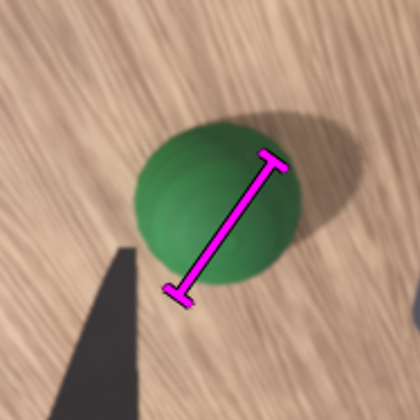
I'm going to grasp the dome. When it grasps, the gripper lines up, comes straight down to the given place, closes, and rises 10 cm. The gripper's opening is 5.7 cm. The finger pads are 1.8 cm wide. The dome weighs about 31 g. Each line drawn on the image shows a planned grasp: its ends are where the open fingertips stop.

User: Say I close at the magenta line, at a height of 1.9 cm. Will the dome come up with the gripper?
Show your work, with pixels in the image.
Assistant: Open fingertips: (178, 295) and (273, 160)
Way in: clear.
The fingers overlap it by 1.0 cm from their tips.
They meet a corner or a slope.
That's too steep for friction to hold.
Answer: No
